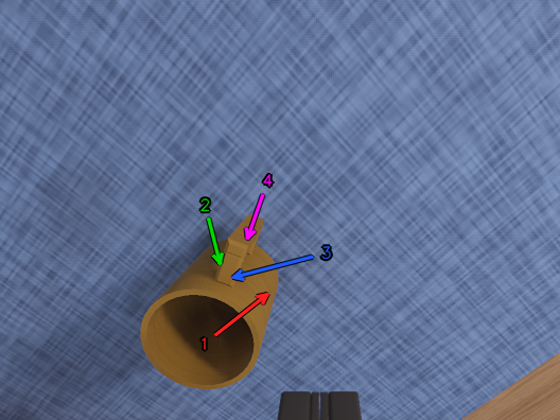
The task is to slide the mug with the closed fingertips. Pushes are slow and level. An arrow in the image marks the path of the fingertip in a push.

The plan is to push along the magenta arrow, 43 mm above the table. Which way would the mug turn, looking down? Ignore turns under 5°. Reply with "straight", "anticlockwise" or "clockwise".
straight

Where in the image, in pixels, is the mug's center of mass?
(226, 293)

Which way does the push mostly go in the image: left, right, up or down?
down

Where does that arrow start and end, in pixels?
From (262, 195) to (247, 238)
